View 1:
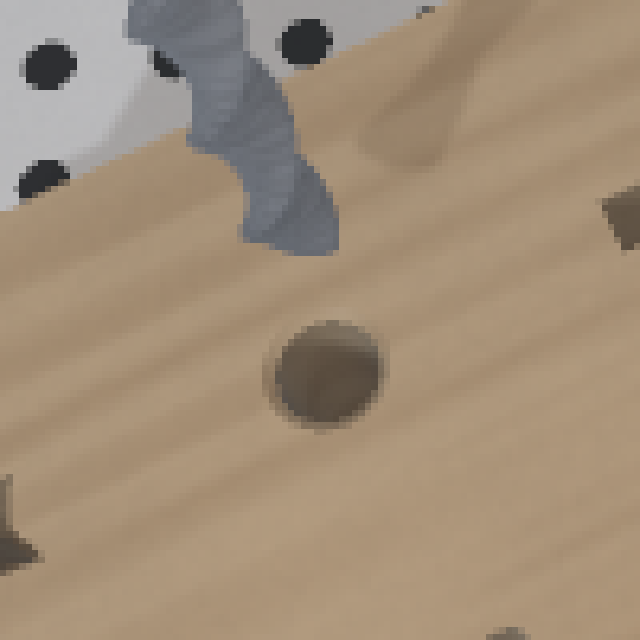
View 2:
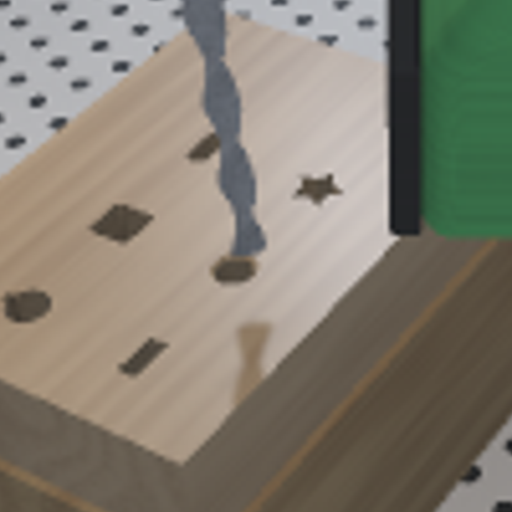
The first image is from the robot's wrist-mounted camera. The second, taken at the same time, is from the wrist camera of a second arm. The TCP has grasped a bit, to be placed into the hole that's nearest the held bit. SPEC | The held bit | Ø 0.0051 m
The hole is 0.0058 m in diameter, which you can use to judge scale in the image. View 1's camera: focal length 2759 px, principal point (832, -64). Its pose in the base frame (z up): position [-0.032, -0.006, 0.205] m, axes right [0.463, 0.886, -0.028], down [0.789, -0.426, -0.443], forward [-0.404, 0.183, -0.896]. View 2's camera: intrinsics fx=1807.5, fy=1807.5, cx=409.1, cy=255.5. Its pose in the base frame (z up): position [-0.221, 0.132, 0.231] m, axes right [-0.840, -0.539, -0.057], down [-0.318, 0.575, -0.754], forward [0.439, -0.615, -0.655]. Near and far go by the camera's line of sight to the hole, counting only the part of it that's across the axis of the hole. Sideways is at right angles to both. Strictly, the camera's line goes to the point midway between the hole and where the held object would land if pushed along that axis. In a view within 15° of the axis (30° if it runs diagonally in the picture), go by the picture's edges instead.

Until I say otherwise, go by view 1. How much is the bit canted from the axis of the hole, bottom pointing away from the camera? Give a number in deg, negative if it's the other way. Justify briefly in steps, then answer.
If it were straight, the bit would be seen about 24° from end-on
It's seen about 22° from end-on
Its upper end leans 24 - 22 = 2° nearer to the camera, so its bottom points further from the camera
=> 2

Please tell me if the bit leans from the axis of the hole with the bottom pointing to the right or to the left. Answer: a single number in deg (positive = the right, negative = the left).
-1

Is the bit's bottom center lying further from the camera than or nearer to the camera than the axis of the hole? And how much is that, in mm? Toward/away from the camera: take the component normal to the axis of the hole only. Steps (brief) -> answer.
View 1: bottom at (294, 233), hole at (326, 368)
View 2: bottom at (249, 249), hole at (234, 268)
Let g be the gap along the axis, d the offset away from view 1's camera, and s the offset to the right in view 1
s ≈ 2.3 mm
In view 1 it looks 6.9 mm out along the axis: 0.36 g + 0.93 d - 0.02 s = 6.9
In view 2 it looks 2.3 mm out along the axis: 0.76 g - 0.39 d - 0.52 s = 2.3
Solving: g = 7.0 mm, d = 4.7 mm
=> Further, 4.7 mm
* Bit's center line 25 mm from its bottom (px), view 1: (197, 45)
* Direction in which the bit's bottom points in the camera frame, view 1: [0.00, 0.43, 0.90]
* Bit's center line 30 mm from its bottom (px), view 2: (215, 74)
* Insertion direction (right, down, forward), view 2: [0.06, 0.75, 0.65]
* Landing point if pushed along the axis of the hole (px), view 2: (255, 287)
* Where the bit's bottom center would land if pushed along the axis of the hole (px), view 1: (320, 277)
